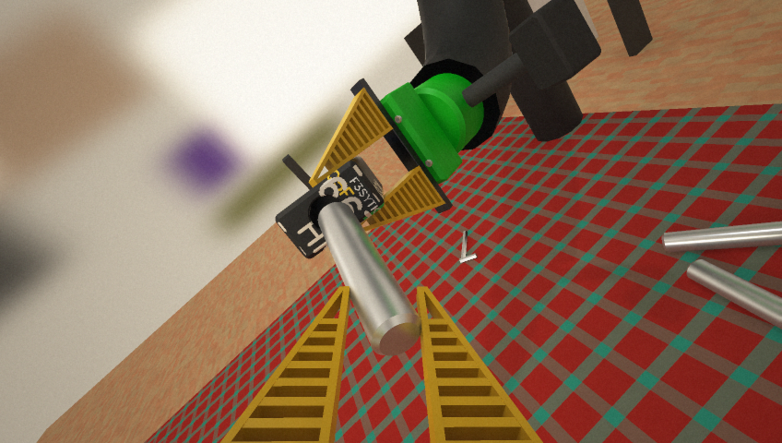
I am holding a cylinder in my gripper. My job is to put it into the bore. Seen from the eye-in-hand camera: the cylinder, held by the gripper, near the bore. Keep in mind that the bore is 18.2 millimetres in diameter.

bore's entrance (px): (327,213)
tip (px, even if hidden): (334,216)
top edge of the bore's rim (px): (326,195)
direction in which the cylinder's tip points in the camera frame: [-0.38, -0.46, 0.80]
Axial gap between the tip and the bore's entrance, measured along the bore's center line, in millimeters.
Hard to tell when looking along the axis: probably 0 to 12 mm. A side view would help.
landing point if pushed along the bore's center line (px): (335,214)
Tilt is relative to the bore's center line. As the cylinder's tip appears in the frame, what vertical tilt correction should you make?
Tip tilted down
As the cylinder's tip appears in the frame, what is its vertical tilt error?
Tip tilted up
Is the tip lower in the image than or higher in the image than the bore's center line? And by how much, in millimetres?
0 mm
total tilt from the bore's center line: 27°
